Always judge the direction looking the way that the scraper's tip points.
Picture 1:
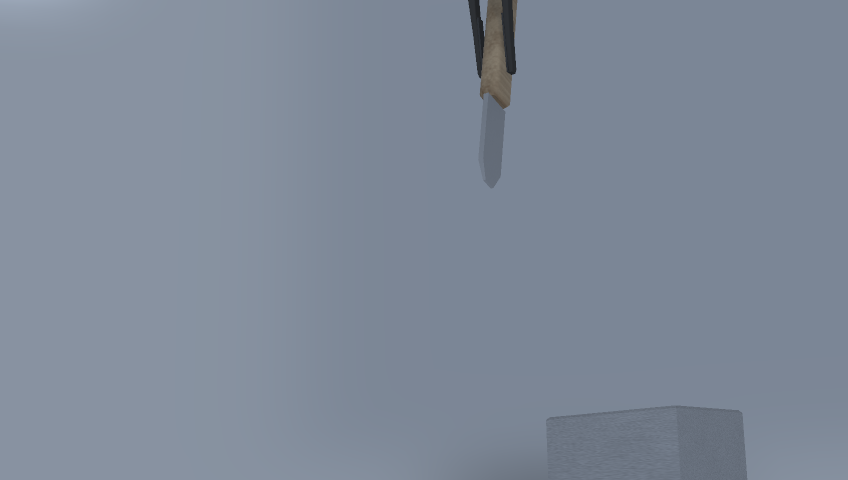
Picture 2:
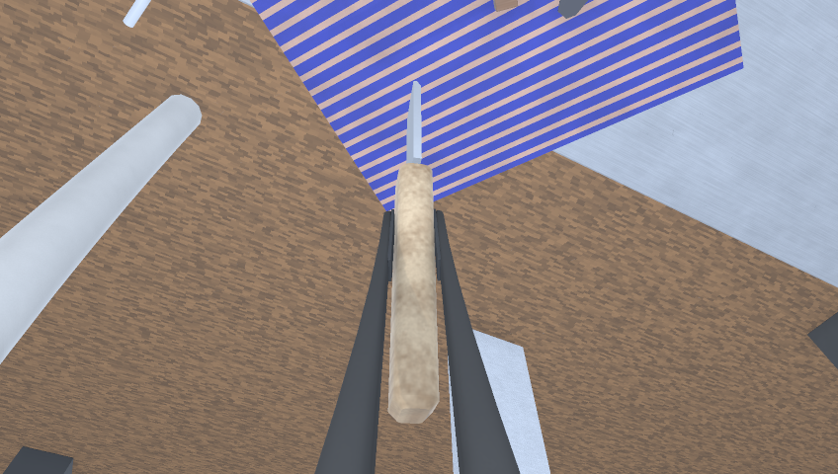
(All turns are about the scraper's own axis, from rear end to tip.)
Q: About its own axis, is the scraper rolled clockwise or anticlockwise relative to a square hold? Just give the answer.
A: clockwise
